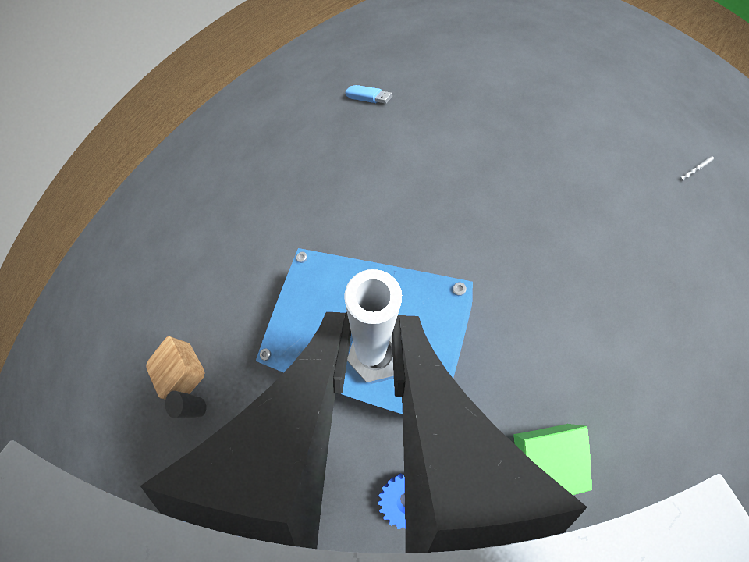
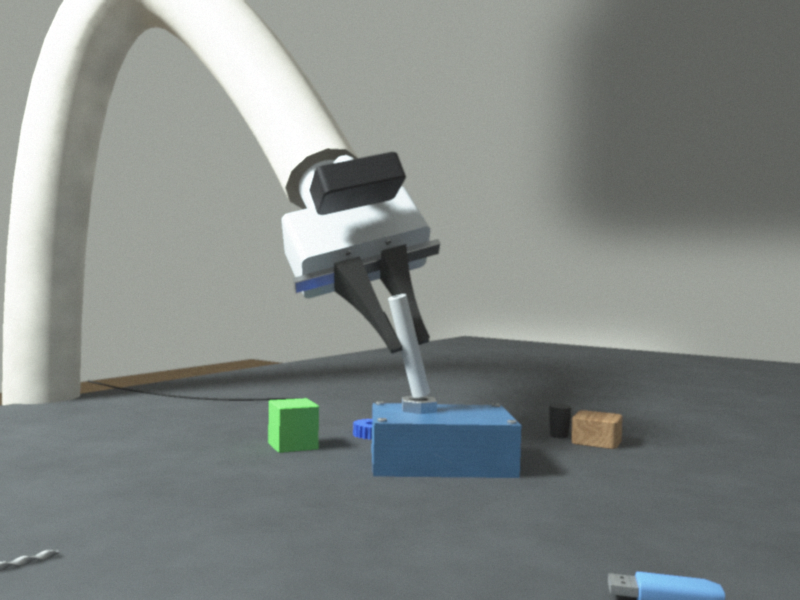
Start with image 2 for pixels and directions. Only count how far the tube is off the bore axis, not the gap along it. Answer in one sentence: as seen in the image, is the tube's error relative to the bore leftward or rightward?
Its error is rightward.

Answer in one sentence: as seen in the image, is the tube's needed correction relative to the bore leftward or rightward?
Its needed correction is leftward.

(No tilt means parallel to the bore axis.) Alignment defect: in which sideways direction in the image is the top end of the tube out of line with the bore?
Left

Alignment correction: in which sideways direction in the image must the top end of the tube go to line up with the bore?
Right

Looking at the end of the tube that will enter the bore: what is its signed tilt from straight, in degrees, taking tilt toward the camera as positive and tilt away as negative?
-6°

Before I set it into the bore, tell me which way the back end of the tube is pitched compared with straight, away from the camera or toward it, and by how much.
Toward the camera by 6°

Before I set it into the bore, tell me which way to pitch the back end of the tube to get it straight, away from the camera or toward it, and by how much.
Away from the camera by 6°
